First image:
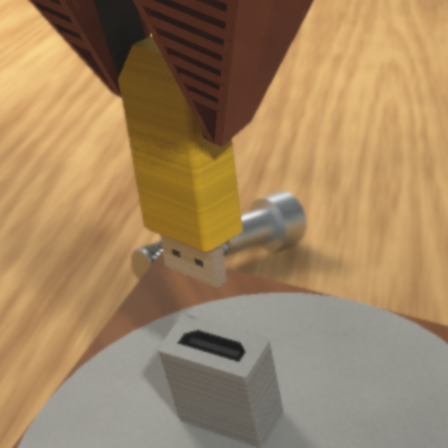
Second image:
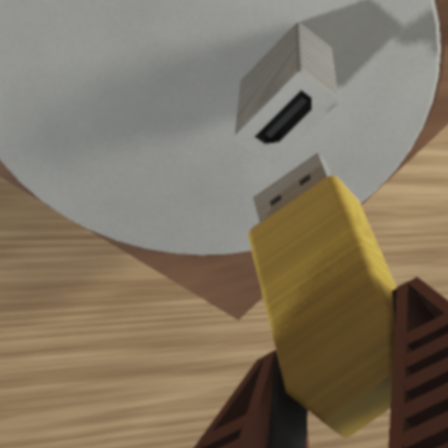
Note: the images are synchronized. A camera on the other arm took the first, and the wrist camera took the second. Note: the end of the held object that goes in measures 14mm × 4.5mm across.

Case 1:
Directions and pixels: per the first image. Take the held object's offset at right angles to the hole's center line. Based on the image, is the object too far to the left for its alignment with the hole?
No
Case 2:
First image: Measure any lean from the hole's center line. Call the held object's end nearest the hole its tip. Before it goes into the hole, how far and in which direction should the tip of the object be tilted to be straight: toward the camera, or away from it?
13° away from the camera
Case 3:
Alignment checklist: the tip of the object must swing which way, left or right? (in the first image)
right
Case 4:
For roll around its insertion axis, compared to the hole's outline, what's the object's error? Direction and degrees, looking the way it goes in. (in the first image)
Clockwise 15°
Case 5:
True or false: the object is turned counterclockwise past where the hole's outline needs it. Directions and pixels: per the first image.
False
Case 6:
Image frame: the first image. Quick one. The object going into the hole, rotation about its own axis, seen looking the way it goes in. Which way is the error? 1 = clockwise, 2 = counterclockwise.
1
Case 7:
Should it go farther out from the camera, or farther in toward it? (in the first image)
Farther in toward the camera, 1 mm.
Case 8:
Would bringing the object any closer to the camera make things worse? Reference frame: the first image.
No
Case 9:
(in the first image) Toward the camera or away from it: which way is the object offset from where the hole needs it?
Away
